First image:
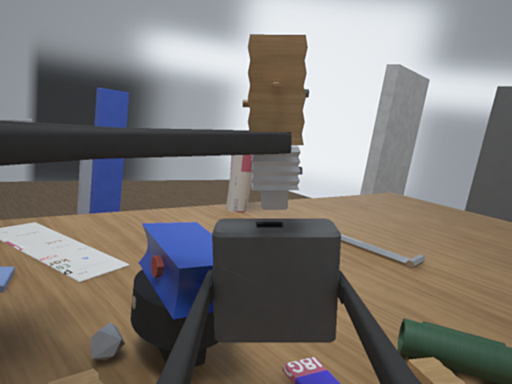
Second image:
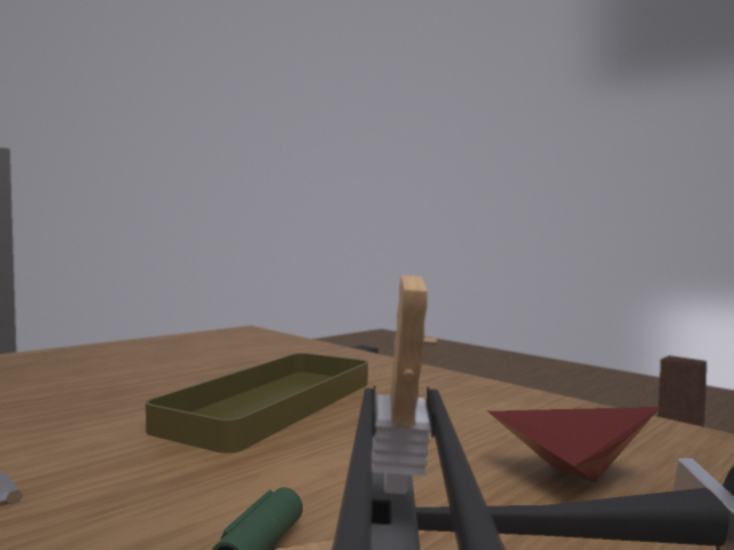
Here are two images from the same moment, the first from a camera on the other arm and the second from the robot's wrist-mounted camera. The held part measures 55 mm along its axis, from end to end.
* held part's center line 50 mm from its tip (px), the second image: (411, 303)

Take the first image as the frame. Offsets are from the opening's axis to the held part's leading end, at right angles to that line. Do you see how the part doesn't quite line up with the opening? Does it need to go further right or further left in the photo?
It needs to go further left.

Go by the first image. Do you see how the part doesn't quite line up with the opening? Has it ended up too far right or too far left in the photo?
It's ended up too far right.
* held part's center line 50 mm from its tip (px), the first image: (277, 53)
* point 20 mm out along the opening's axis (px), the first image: (269, 169)

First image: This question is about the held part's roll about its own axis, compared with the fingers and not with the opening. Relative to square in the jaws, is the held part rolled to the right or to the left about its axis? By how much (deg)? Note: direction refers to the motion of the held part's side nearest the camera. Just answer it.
0°
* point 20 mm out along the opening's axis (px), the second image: (380, 443)

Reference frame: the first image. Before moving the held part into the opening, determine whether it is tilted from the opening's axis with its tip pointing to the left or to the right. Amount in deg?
0°

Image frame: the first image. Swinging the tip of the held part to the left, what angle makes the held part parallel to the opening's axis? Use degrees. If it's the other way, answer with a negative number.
0

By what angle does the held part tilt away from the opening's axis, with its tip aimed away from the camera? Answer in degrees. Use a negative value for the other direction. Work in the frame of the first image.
2

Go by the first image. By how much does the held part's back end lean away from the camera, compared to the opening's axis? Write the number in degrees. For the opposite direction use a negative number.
-2

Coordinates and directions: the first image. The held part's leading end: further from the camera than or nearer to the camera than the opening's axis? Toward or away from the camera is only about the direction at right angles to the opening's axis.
nearer
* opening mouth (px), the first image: (269, 224)
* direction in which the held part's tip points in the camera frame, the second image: [-0.07, 0.98, 0.20]
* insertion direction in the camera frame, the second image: [-0.03, 0.98, 0.20]
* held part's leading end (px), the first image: (274, 207)
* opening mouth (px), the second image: (378, 511)
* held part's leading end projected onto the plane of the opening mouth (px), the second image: (394, 508)
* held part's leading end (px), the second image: (395, 484)
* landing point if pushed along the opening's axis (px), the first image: (273, 228)
